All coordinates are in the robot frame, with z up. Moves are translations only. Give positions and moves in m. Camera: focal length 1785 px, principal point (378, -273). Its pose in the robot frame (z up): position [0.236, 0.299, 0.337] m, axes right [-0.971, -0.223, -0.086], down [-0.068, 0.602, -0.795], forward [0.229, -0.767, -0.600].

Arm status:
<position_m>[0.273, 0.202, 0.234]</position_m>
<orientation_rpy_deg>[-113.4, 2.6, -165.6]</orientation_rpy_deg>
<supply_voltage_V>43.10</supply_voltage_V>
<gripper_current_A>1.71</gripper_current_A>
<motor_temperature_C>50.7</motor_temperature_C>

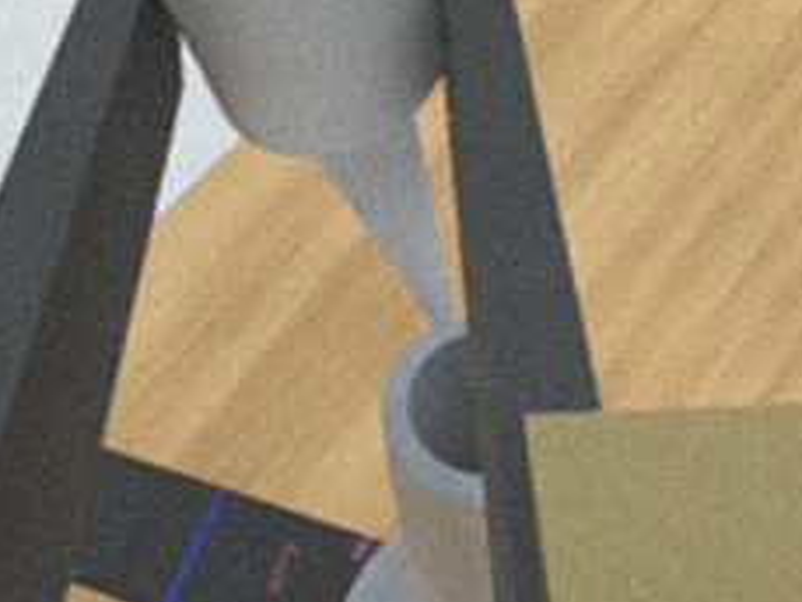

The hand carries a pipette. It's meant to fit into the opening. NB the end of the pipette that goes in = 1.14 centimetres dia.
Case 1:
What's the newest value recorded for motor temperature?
50.7 C
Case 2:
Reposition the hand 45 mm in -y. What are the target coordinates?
[0.273, 0.157, 0.234]
